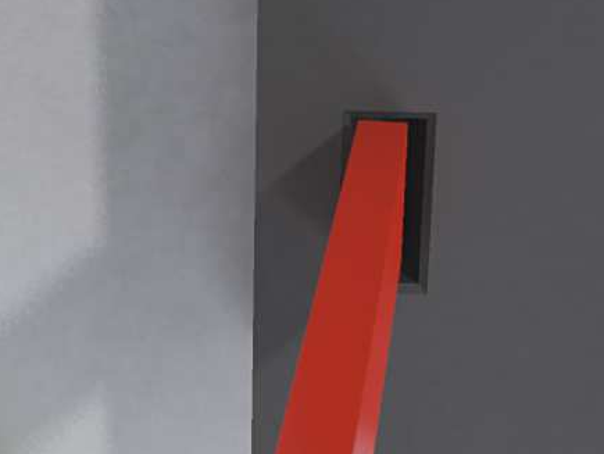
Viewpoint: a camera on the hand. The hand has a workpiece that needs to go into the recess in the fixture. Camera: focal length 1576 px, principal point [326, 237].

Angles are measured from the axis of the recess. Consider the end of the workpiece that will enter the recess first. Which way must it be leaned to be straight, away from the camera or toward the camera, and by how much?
Away from the camera, 3°
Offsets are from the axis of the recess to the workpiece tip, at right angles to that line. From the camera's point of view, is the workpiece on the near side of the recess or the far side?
The near side.
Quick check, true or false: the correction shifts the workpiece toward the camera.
False
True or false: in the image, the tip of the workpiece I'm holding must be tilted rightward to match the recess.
False
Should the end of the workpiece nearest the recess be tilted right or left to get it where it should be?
left
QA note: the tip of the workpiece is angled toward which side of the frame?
Right
